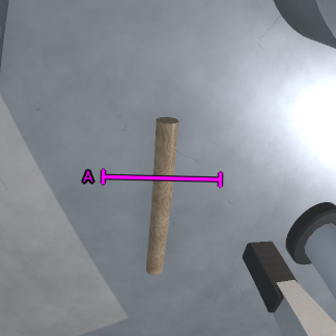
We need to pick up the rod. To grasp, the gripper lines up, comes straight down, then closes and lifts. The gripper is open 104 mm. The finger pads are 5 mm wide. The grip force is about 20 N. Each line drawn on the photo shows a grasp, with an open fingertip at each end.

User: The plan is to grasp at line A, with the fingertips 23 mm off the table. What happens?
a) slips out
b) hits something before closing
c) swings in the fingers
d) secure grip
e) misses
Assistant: e
